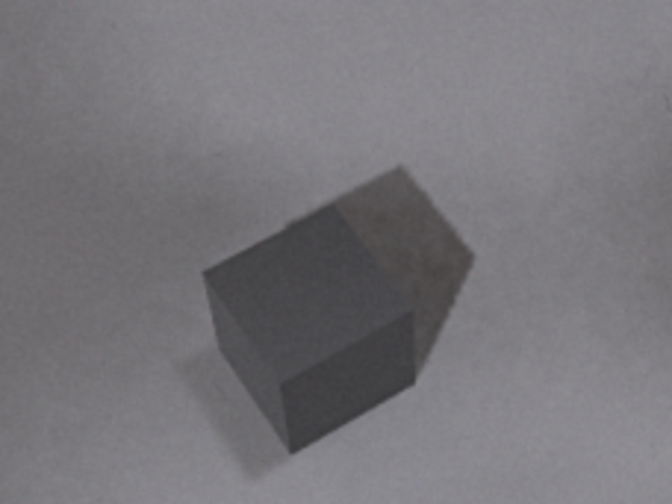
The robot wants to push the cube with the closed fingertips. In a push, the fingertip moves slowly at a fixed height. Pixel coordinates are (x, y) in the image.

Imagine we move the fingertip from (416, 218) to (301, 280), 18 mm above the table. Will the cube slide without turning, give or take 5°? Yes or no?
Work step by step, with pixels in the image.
In the image, it goes mostly left.
The center of mass is at (312, 330). Projected to the push's height, it's at (311, 322).
The push's line passes above the center of mass.
Pushing left, above the center of mass, turns it counterclockwise.
Answer: No
